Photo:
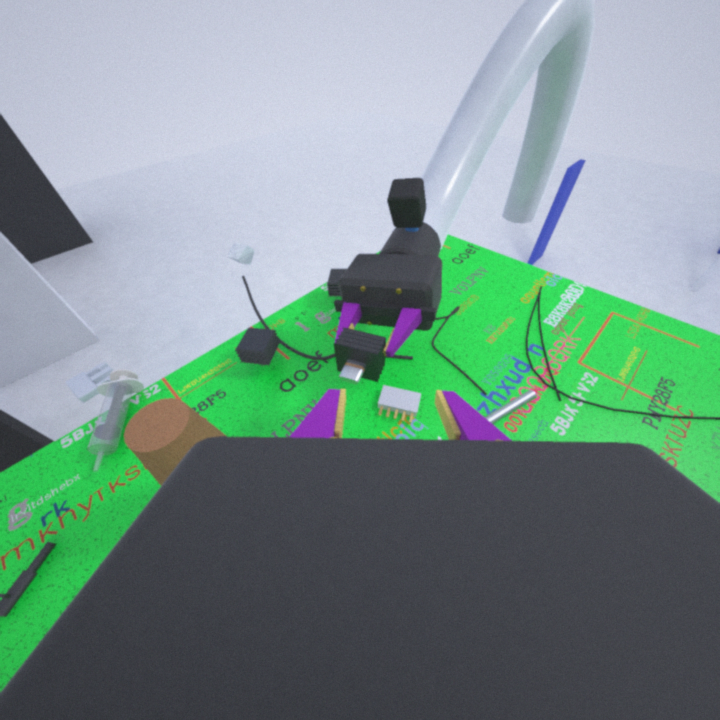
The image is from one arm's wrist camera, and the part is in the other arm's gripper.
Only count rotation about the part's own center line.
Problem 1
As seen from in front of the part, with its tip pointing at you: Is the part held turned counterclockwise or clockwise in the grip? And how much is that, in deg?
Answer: clockwise, 8°
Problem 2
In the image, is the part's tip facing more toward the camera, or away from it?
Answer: toward
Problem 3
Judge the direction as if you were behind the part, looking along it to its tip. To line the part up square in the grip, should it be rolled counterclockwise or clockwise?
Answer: clockwise
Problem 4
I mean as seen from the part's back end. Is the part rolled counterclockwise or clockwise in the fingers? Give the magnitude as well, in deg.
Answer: counterclockwise, 8°
